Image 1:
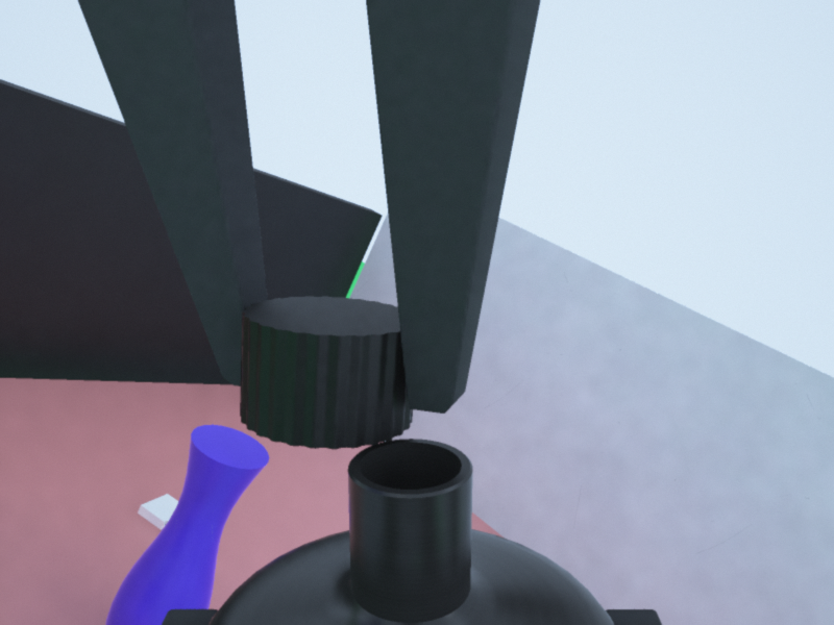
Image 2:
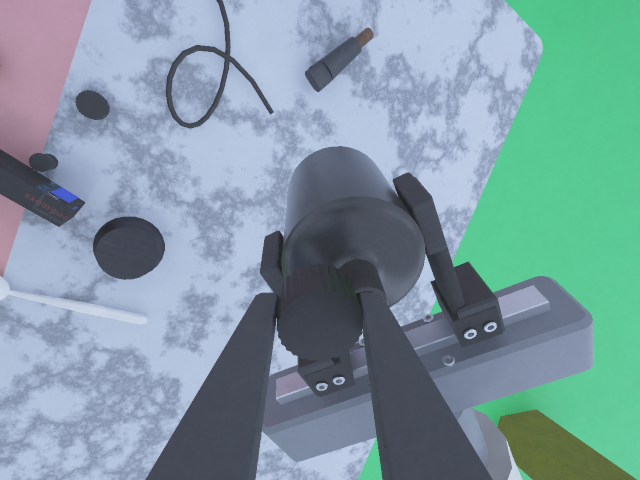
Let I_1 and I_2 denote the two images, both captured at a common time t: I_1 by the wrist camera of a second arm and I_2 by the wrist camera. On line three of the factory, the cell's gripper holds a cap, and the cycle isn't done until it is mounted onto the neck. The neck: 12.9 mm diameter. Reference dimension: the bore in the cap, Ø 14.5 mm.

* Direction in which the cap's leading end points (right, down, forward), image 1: [-0.07, 0.98, 0.20]

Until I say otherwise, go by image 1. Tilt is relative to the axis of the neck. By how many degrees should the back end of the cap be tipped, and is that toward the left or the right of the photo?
4.4°, toward the left.

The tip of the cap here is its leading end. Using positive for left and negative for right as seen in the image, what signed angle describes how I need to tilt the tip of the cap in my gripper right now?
-4.4°
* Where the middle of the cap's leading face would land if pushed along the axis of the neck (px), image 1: (327, 424)
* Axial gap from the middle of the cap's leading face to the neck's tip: 1.3 mm
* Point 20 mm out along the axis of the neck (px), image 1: (409, 275)
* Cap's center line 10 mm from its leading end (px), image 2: (320, 321)

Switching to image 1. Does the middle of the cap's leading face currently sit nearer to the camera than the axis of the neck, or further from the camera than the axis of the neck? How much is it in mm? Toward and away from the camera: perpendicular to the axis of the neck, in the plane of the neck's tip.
Further, 10.8 mm
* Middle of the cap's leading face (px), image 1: (327, 414)
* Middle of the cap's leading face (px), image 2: (316, 297)
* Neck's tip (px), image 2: (364, 307)
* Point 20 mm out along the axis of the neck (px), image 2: (379, 367)

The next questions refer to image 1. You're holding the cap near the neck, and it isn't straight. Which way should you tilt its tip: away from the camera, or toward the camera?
away
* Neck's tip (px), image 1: (410, 464)
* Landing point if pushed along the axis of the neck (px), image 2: (316, 294)

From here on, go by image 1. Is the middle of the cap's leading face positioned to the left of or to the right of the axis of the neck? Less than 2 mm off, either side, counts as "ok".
Left

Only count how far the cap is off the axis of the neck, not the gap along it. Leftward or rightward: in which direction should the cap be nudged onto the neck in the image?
Rightward
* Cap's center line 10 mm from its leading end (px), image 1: (331, 331)

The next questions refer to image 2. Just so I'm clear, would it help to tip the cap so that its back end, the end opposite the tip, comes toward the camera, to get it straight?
No

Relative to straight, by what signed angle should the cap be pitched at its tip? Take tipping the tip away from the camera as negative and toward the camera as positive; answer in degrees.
+3.7°
